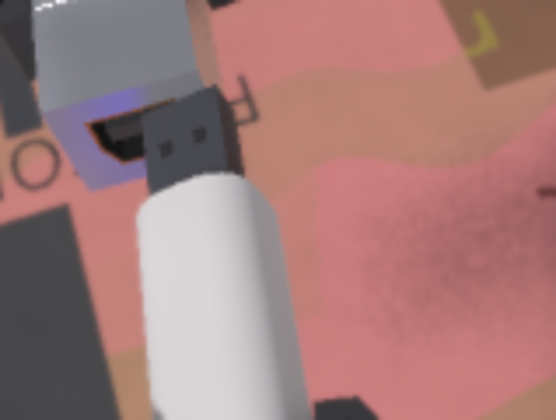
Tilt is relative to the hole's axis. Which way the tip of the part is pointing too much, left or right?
It points too much to the right.
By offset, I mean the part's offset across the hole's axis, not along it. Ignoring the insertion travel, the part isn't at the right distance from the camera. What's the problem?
It's too close to the camera.
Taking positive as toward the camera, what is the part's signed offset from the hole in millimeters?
+1.8 mm
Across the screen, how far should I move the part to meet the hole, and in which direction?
5.4 mm to the left
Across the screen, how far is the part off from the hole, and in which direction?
5.4 mm to the right
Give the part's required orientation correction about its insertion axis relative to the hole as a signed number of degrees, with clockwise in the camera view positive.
11°
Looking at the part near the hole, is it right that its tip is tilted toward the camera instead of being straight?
No
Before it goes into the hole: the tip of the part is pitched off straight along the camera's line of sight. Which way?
Away from the lens
